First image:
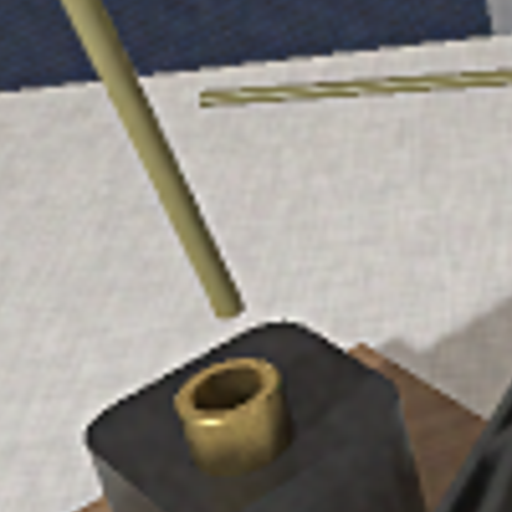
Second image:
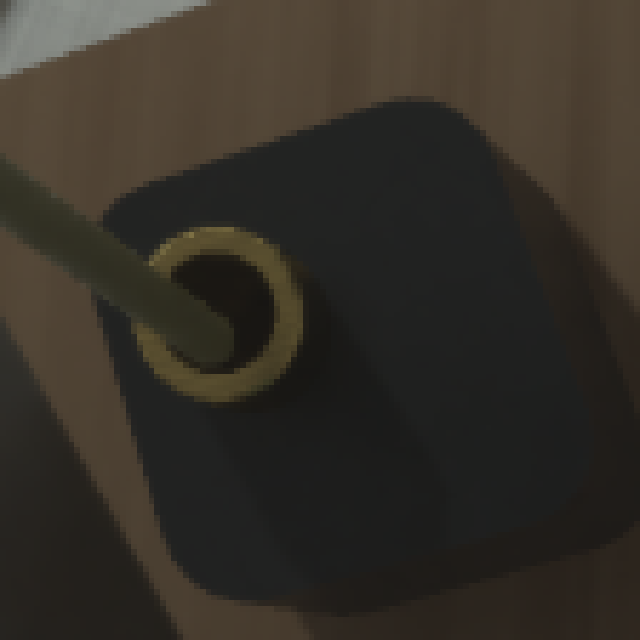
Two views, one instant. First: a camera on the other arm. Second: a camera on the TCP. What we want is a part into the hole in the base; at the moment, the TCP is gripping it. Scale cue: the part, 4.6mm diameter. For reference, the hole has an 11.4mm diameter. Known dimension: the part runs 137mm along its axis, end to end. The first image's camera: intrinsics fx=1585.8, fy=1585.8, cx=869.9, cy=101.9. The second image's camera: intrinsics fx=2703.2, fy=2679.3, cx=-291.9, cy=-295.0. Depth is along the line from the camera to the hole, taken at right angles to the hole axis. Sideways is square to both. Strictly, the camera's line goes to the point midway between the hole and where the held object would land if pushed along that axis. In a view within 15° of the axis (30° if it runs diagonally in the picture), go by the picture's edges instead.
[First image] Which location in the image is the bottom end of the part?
(230, 310)

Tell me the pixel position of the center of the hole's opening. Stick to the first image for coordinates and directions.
(227, 389)

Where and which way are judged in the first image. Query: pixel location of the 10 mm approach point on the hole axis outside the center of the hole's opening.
(212, 339)

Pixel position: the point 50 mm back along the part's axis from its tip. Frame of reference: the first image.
(107, 52)

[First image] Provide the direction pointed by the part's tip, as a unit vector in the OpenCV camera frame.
[0.12, 0.81, 0.58]

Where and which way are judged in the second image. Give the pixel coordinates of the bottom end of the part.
(210, 341)

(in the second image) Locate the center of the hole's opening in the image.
(215, 312)

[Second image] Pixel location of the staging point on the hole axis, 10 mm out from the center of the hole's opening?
(184, 298)

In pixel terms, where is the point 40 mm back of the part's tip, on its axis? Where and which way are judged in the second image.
(35, 215)

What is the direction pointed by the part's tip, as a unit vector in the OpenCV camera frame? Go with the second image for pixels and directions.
[0.48, 0.43, 0.77]

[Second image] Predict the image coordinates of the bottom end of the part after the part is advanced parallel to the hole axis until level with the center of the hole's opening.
(248, 356)

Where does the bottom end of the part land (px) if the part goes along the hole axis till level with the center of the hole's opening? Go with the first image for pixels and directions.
(248, 370)

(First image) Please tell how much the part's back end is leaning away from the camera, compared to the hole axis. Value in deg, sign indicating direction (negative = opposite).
-4

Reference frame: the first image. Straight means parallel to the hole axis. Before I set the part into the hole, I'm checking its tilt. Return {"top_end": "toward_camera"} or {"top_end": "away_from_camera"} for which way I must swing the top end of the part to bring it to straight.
{"top_end": "away_from_camera"}

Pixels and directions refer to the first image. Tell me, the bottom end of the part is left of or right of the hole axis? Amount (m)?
right, 0.0038 m

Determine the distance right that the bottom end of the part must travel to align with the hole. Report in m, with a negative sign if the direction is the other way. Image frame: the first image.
-0.0038

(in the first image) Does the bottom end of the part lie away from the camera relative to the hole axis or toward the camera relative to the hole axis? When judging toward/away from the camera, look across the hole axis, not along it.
away

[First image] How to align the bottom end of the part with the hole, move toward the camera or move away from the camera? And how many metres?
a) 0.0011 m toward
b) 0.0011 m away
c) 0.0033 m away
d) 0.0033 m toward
d

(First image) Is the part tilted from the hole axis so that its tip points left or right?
right

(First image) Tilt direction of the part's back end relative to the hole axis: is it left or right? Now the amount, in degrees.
left, 7°
